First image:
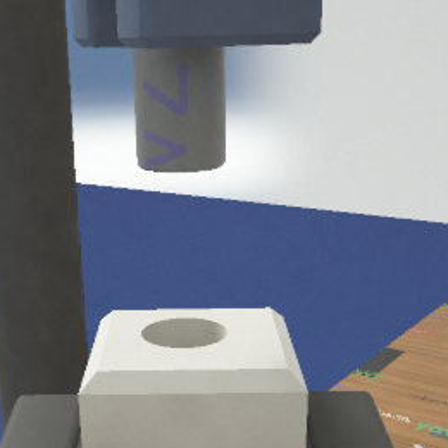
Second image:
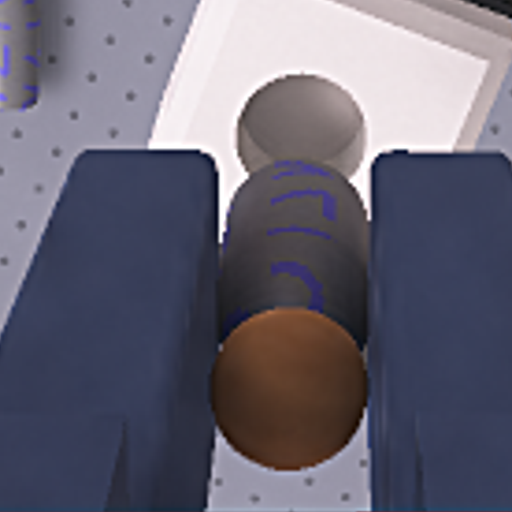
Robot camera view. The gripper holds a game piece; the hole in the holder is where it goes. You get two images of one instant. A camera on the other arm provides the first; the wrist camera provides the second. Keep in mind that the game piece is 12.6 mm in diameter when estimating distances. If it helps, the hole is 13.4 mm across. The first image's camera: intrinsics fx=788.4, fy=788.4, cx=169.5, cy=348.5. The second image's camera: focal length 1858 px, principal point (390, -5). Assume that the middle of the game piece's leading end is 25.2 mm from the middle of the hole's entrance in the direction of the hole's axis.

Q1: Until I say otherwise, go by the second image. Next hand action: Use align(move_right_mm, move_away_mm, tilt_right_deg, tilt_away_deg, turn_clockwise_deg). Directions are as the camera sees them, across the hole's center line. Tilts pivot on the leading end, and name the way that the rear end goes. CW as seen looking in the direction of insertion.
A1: align(0.0, 0.0, 0, 0, 0)
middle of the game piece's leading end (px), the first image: (181, 166)
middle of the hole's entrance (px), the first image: (184, 332)
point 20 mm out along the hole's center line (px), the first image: (181, 202)
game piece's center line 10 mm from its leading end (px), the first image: (179, 92)
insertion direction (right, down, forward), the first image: [0.02, 0.93, 0.37]
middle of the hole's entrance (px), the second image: (301, 137)
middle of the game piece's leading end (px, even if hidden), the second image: (297, 225)
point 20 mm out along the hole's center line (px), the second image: (298, 205)
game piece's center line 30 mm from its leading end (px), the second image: (290, 371)
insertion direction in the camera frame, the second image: [-0.03, -0.23, 0.97]
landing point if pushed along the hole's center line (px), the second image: (301, 137)
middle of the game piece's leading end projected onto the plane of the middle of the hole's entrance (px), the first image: (184, 332)
